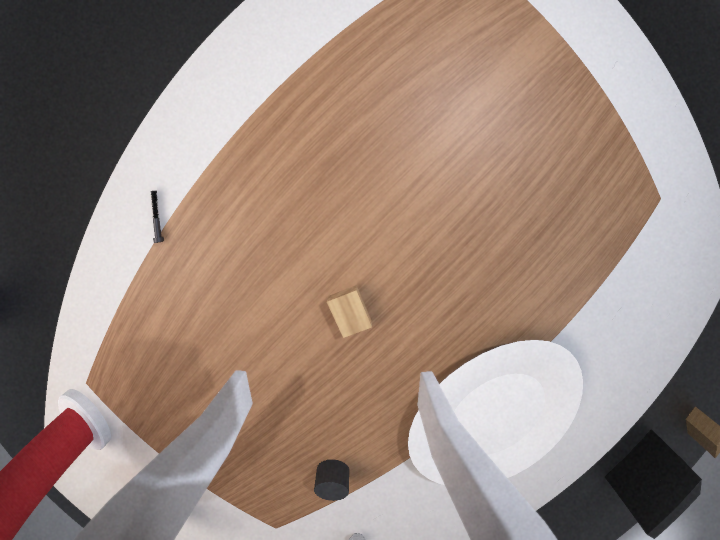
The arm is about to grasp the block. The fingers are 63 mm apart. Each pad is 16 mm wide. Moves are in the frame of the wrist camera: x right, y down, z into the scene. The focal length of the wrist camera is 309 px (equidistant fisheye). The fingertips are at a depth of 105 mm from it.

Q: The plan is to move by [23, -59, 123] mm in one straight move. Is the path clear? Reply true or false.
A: false

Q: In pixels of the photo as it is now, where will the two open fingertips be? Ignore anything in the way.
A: [334, 250] and [419, 249]

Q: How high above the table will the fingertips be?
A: -7 mm

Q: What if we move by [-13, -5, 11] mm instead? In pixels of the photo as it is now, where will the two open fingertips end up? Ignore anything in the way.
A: [229, 365] and [382, 369]

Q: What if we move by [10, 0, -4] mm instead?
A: [272, 395] and [449, 392]

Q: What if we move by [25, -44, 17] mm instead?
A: [318, 271] and [471, 269]

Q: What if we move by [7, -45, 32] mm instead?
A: [283, 268] and [423, 266]
